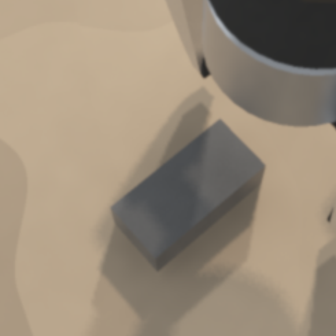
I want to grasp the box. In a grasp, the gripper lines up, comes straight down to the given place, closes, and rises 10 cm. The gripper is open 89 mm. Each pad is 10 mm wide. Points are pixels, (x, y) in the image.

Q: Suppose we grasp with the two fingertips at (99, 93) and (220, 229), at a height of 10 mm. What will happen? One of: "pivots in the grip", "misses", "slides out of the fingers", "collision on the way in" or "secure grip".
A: secure grip
